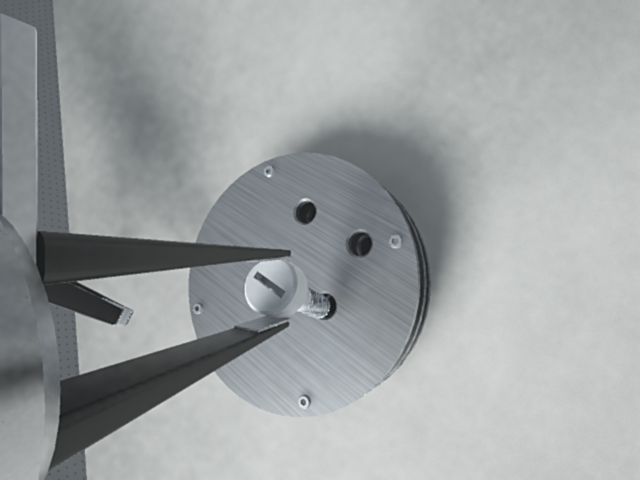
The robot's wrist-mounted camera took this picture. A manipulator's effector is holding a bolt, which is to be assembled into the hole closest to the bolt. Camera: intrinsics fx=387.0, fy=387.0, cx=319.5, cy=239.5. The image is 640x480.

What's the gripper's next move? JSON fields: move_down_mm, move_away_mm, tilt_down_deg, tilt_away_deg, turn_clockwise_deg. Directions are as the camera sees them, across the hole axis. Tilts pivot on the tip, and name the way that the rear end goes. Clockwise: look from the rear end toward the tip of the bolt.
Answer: {"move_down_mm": -0.4, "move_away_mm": 2.2, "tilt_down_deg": 10, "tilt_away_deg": 5, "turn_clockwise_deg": 0}
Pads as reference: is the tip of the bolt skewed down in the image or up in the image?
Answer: Down
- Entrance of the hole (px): (324, 305)
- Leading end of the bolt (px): (319, 306)
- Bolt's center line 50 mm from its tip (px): (272, 285)
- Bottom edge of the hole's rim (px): (325, 318)
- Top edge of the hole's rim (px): (323, 293)
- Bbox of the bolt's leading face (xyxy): [308, 295, 330, 318]
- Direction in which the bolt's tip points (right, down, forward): [0.36, 0.31, 0.88]
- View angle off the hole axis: 25.2°
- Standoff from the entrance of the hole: 10.8 mm
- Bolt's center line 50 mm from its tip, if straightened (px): (262, 309)
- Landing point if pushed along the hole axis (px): (328, 306)
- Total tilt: 11.4°
